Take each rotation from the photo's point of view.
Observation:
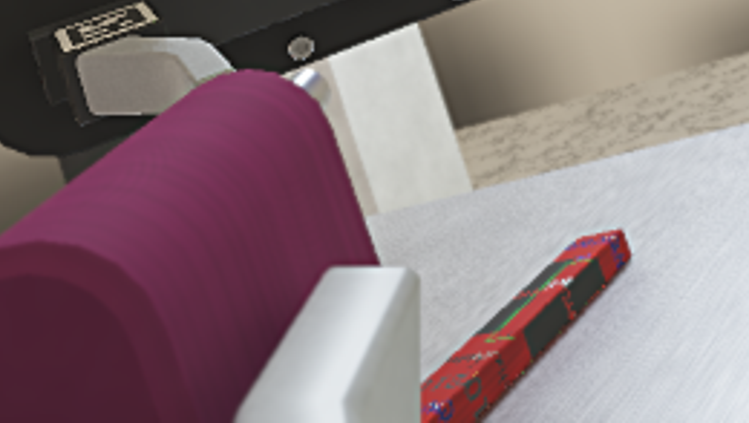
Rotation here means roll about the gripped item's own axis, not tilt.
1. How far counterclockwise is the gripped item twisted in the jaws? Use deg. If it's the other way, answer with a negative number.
19
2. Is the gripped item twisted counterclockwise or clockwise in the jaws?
counterclockwise
